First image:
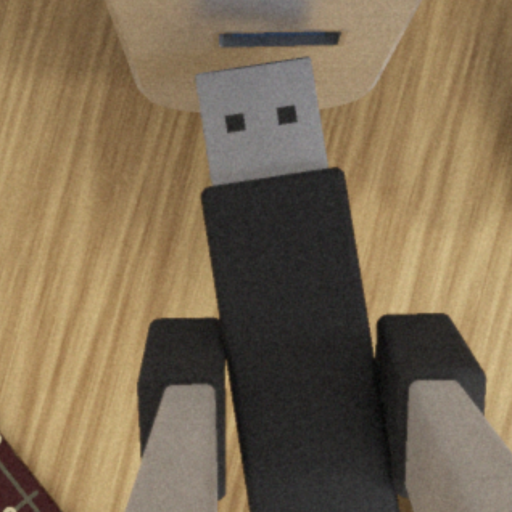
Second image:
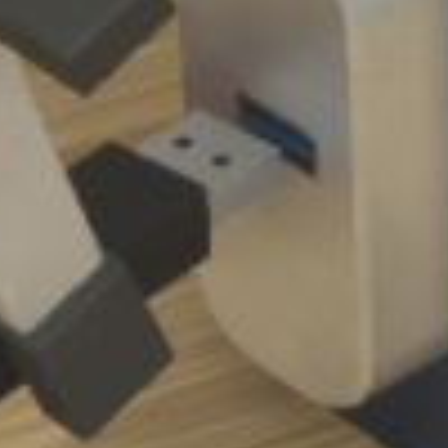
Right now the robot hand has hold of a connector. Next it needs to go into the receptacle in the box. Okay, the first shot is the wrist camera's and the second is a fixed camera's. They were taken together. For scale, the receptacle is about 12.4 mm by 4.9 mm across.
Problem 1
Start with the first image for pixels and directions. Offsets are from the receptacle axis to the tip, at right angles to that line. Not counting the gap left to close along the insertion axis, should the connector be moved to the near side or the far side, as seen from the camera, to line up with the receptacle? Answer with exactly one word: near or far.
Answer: near
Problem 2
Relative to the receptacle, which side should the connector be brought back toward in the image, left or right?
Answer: Right
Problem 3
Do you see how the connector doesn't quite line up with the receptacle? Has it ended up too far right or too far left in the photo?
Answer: It's ended up too far left.
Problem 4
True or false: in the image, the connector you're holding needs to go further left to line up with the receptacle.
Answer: False
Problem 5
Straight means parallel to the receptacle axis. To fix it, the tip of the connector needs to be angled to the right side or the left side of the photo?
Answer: It needs to be angled to the right side.
